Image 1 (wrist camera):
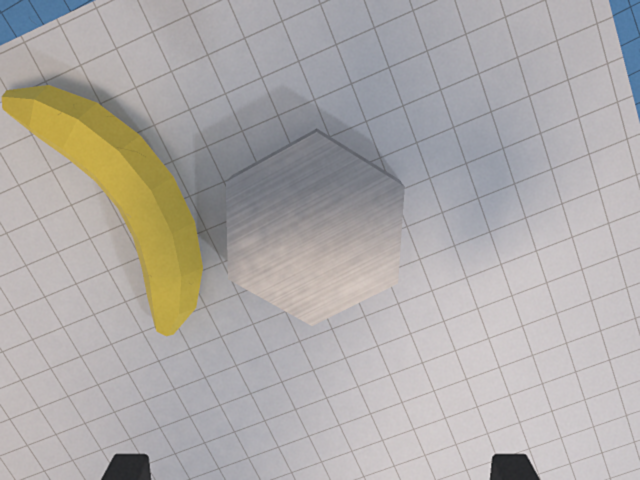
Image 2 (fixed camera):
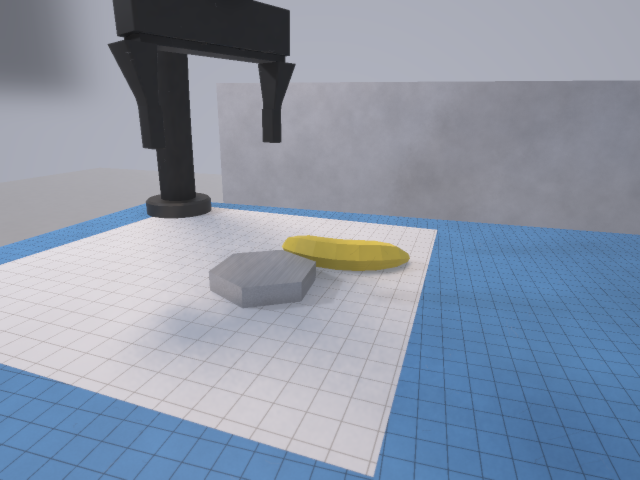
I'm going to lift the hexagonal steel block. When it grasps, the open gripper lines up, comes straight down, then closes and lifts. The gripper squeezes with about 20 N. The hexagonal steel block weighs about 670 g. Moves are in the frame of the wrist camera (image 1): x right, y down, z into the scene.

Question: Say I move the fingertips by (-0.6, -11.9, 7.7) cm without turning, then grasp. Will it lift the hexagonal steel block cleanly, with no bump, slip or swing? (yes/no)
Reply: no
